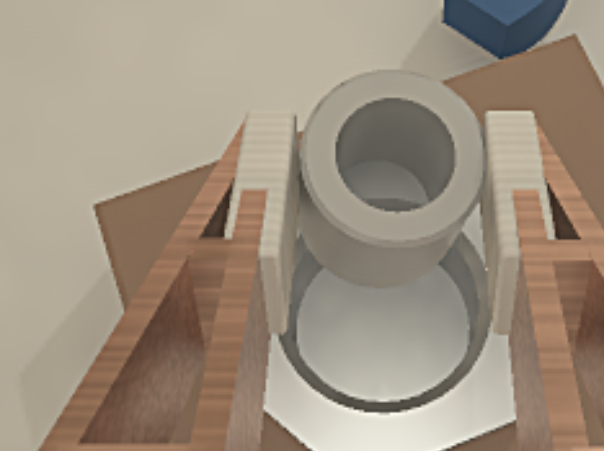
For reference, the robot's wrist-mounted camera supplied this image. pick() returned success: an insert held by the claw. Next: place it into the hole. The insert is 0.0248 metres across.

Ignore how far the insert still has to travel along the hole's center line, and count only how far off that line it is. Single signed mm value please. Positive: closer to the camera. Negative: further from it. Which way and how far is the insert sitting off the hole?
-14.1
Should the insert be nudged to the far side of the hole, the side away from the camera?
No
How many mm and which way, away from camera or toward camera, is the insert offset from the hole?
14.1 mm away from the camera.
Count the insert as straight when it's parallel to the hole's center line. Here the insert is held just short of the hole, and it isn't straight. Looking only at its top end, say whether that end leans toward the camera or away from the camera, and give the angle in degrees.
Toward the camera, 2°
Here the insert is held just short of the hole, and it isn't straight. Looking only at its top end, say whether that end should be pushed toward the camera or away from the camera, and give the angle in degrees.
Away from the camera, 2°
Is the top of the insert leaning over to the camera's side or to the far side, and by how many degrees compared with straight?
To the camera's side, 2 degrees.
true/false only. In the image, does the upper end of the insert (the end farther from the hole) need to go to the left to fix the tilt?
true
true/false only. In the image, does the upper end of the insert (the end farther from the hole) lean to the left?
false
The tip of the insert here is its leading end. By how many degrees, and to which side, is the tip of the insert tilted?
5° to the left
